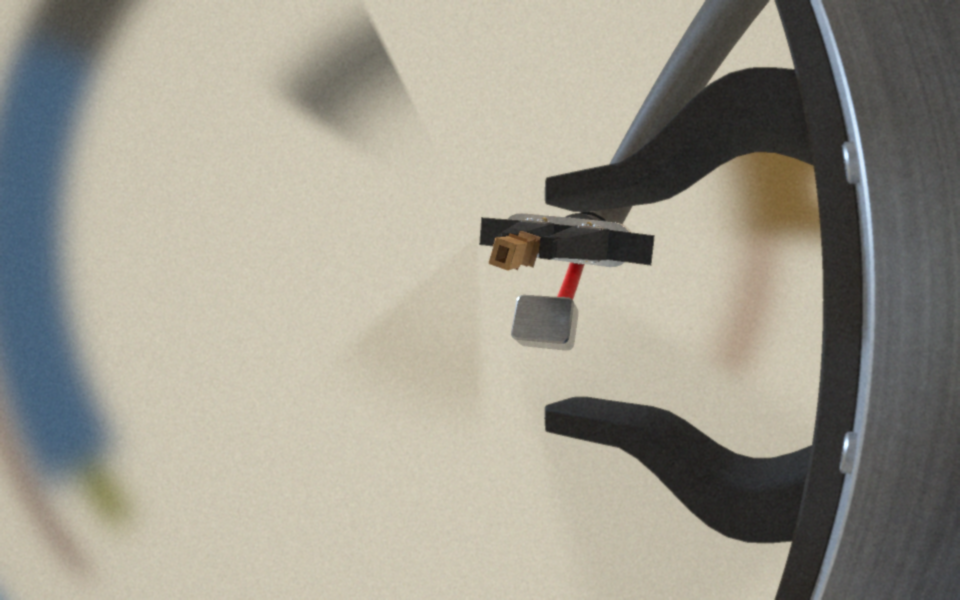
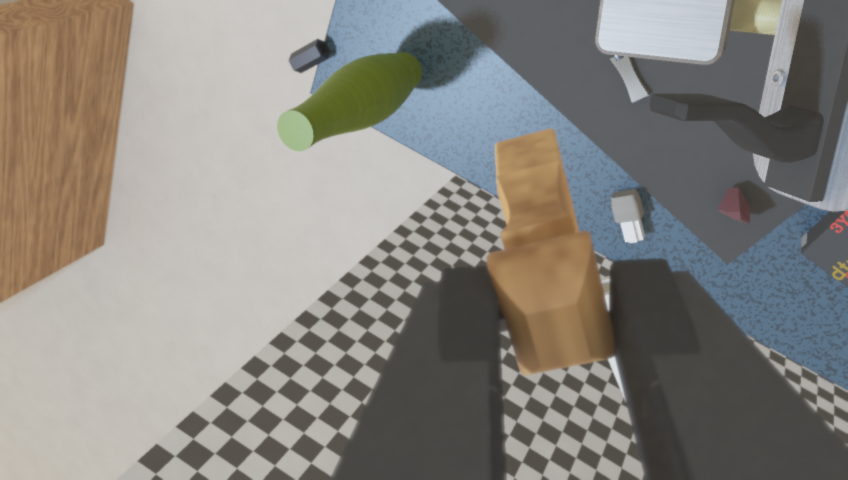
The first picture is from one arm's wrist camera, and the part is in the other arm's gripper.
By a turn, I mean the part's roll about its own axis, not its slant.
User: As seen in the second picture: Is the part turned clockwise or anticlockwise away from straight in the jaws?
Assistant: anticlockwise
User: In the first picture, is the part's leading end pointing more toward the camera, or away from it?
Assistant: toward
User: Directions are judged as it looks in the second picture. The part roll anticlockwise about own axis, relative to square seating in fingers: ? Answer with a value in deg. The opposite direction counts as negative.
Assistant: 12.1
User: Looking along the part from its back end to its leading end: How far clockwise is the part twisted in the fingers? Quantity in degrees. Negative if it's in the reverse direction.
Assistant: -12.1
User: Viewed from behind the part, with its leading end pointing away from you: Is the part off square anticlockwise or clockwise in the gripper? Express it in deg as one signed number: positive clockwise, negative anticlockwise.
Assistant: -12.1
